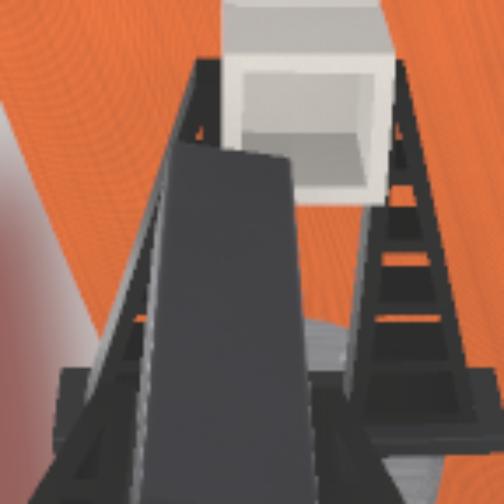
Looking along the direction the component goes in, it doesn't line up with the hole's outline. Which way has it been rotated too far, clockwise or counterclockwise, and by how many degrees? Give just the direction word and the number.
clockwise 9
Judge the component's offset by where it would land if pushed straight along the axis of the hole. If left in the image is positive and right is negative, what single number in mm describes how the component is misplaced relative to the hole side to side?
+14.4 mm
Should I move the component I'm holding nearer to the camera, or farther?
I should move it nearer.
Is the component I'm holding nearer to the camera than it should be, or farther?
It's farther than it should be.
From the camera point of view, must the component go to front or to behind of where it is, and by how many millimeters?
To front, 11.1 mm
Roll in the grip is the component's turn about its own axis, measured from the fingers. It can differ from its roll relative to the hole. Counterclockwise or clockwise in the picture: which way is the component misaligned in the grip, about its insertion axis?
clockwise
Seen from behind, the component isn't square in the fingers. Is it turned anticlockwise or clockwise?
clockwise
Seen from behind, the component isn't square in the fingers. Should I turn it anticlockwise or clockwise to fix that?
anticlockwise
